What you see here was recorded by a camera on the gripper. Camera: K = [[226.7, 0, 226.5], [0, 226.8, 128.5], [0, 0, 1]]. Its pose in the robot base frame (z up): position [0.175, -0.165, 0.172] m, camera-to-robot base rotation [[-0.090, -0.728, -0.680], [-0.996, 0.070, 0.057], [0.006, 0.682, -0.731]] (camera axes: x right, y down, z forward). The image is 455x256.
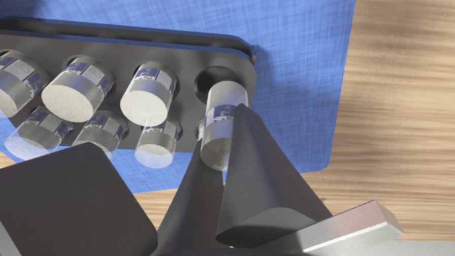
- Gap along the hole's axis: 6.6 mm
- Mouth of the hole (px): (218, 88)
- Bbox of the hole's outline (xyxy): [196, 68, 239, 105]
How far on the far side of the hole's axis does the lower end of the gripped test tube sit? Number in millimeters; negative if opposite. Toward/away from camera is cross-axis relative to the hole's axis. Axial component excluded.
+3.1
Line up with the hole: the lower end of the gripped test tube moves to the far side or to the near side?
Near side
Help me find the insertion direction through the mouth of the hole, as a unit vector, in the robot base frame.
[0.00, 0.00, -1.00]
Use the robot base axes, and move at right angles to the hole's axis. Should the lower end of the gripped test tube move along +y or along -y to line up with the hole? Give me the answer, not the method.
+y
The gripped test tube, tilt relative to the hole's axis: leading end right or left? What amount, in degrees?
1.3° right
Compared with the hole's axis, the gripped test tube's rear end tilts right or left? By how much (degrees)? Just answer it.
1.3° left
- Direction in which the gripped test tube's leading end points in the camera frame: [0.02, -0.68, 0.73]
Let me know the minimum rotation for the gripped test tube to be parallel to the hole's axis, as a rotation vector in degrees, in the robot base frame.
[1, 0, 0]
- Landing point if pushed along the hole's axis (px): (227, 92)
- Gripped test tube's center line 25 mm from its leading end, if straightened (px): (228, 120)
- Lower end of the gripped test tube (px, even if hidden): (227, 97)
